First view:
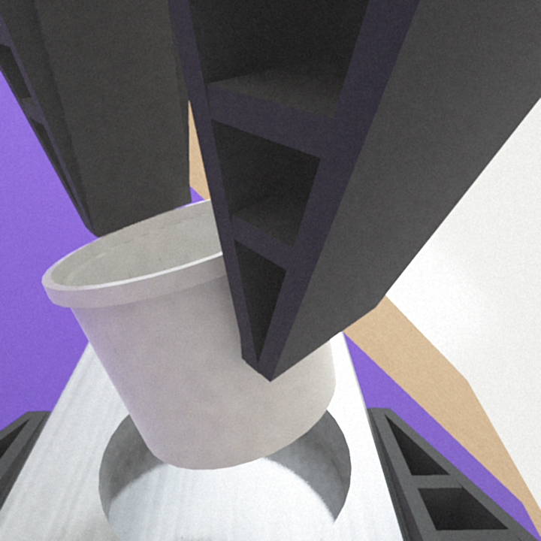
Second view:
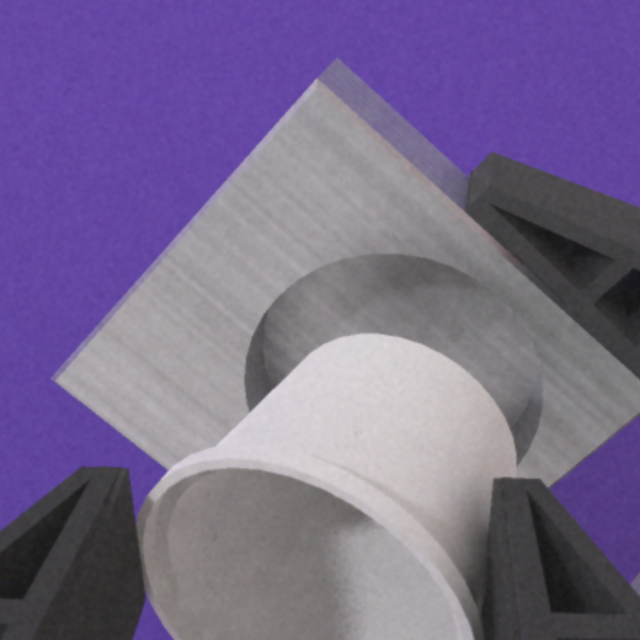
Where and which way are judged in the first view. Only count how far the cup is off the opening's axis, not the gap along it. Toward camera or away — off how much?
1 mm toward the camera.
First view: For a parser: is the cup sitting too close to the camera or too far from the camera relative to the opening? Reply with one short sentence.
It is too close to the camera.
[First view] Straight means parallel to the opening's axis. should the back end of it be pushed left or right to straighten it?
right
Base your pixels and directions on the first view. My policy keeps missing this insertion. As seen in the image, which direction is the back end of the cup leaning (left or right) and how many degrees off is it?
Left, 15 degrees
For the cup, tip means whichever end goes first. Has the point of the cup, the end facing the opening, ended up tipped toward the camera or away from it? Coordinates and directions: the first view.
Toward the camera
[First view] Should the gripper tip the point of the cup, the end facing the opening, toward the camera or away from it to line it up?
Away from it
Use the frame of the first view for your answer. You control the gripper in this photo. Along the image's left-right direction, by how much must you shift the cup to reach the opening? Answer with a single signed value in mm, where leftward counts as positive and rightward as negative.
+2 mm
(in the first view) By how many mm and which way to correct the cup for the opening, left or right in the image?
2 mm left
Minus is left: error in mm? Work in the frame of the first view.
2 mm
